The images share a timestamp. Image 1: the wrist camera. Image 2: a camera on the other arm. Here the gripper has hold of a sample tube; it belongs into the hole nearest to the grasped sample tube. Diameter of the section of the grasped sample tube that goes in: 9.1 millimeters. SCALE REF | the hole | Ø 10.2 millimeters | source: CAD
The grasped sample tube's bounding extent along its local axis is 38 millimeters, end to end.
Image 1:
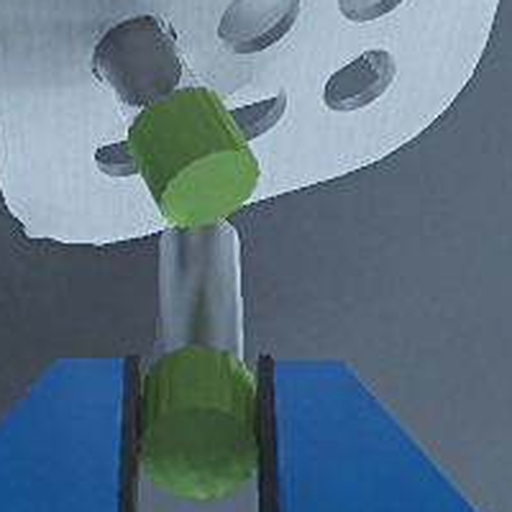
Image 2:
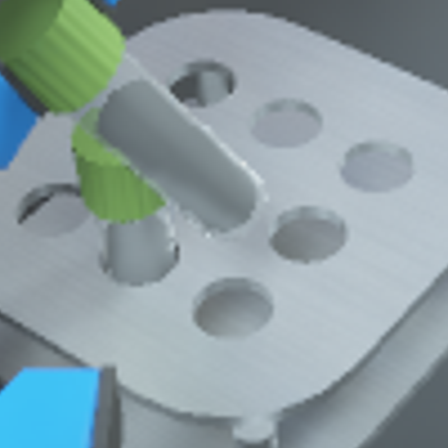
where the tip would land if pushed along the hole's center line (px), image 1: [148, 145]
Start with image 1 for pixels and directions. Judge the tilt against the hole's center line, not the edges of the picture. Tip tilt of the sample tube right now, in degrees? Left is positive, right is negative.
-15°
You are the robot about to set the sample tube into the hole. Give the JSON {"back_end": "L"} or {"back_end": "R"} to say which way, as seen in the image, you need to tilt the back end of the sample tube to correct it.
{"back_end": "R"}
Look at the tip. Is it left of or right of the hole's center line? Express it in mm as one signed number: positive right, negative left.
1.6
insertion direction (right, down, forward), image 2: [0.04, 0.62, 0.78]
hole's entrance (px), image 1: [134, 146]
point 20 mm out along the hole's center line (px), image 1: [199, 270]
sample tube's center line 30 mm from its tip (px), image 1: [198, 402]
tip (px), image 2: [236, 210]
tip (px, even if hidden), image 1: [199, 240]
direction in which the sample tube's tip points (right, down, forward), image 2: [0.54, 0.44, 0.72]
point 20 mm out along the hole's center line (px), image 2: [219, 190]
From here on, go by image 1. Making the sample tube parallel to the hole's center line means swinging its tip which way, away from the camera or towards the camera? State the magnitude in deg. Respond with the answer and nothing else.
towards, 27°
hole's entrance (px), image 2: [232, 307]
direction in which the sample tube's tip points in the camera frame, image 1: [0.00, -0.60, 0.80]
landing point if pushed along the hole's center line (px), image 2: [246, 300]
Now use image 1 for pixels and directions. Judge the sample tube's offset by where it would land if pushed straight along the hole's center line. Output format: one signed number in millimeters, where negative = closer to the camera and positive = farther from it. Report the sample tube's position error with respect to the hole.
1.2
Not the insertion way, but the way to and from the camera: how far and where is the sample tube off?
1.2 mm too far from the camera
